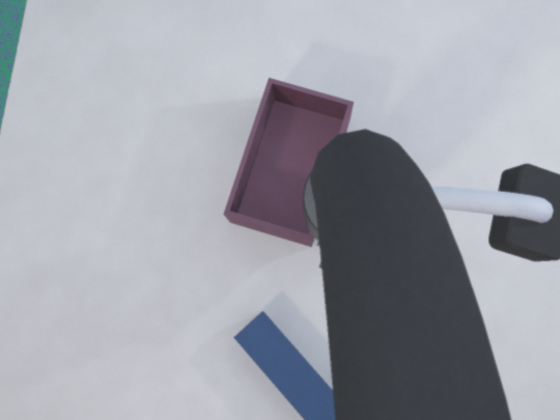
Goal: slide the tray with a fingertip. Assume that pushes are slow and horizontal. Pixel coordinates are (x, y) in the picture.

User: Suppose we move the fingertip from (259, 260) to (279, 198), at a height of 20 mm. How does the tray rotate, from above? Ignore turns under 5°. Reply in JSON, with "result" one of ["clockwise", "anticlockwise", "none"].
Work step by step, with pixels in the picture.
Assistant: In the picture, it goes mostly up.
The center of mass is at (290, 165).
The push's line passes through the center of mass.
Pushing up, through the center of mass, slides it with almost no turn.
Answer: {"result": "none"}
